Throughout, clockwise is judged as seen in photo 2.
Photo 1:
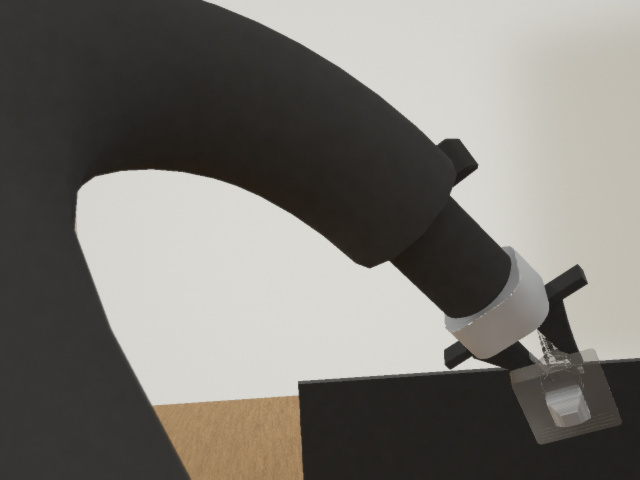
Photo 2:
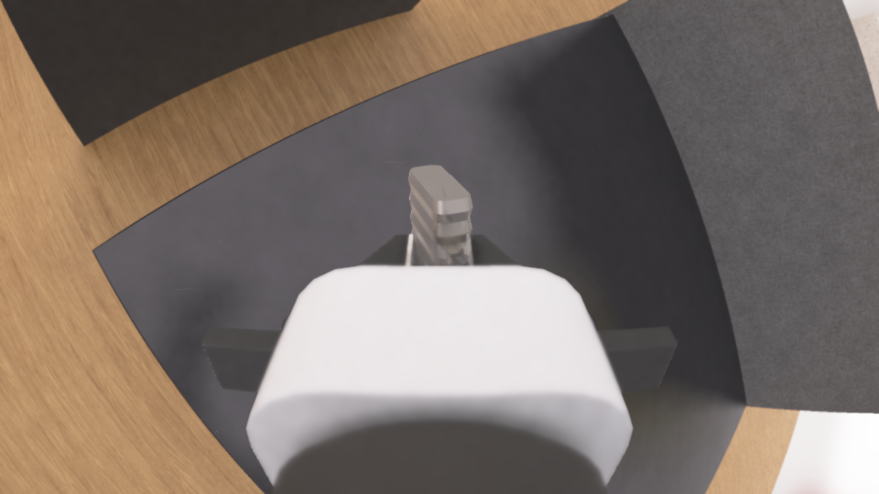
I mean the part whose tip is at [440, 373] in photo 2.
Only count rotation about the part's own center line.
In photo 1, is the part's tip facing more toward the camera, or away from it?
Toward

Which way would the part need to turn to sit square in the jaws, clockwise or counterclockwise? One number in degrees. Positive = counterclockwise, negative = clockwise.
-19
